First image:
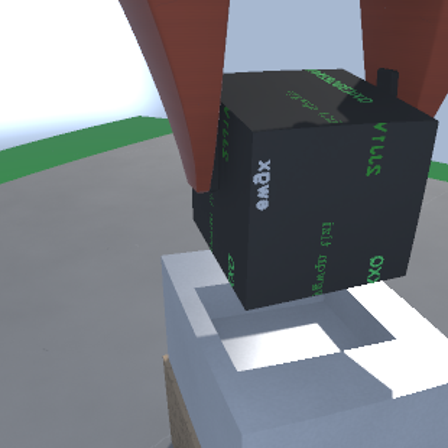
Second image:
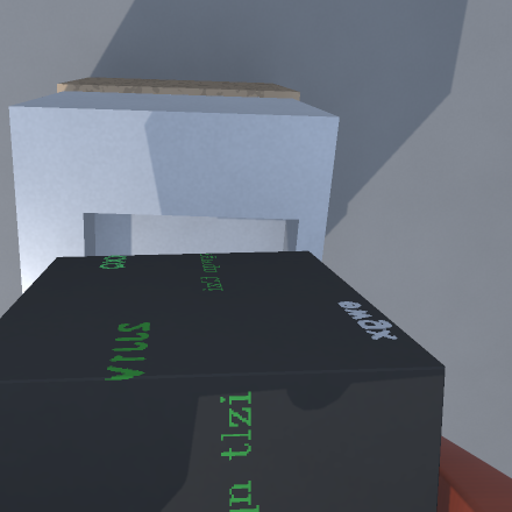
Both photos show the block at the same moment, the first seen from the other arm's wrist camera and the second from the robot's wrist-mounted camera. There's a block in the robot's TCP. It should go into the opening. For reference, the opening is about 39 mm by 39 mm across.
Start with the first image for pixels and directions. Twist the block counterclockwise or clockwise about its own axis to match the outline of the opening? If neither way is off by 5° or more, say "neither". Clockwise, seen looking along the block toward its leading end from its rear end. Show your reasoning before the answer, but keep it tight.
Across its leading end, its midline runs from (215, 259) to (363, 233)
Matched to the opening, that would run from (214, 257) to (364, 235)
So it's rolled about 3° counterclockwise
=> neither
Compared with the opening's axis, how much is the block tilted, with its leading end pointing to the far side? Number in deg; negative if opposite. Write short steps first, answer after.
If it were straight, the block would be seen about 67° from end-on
It's seen about 58° from end-on
Its rear end leans 67 - 58 = 9° to the near side, so its leading end points to the far side
=> +9
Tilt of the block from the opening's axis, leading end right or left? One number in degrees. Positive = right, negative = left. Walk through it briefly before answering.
Leading end at (293, 245)
30 mm back along its center line: (304, 124)
If it were straight, that would be at (300, 118)
The difference has a component of 5.0 px right
At about 4.75 px/mm, that's 5.0 / 4.75 = 1.1 mm
Its rear end leans asin(1.1 / 30) = 2° that way, so its leading end points left
=> -2
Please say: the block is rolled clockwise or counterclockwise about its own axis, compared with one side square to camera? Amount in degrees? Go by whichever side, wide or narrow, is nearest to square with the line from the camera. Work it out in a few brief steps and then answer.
Across its leading end, its midline runs from (215, 259) to (363, 233)
Square to the camera, that would run from (213, 238) to (374, 253)
So it's rolled about 27° counterclockwise
=> counterclockwise, 27°
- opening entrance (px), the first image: (289, 312)
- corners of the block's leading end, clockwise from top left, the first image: (192, 219), (327, 199), (405, 276), (245, 311)
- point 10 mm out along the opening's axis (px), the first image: (291, 276)
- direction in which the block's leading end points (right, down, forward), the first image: [-0.07, 0.81, 0.58]
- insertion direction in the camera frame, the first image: [-0.04, 0.90, 0.44]
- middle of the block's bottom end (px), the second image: (185, 372)
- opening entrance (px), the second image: (187, 312)
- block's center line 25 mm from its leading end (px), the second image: (193, 490)
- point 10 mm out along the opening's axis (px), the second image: (187, 342)
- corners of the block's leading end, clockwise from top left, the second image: (57, 256), (308, 250), (304, 478), (69, 487)
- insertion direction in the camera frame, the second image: [0.00, -0.28, 0.96]
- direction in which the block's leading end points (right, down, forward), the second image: [-0.03, -0.13, 0.99]
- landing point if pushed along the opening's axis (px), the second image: (186, 313)
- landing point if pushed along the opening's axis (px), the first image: (290, 311)
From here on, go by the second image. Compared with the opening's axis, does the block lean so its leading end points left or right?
left
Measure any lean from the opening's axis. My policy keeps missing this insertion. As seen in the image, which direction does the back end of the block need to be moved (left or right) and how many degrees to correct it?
Left, 2 degrees
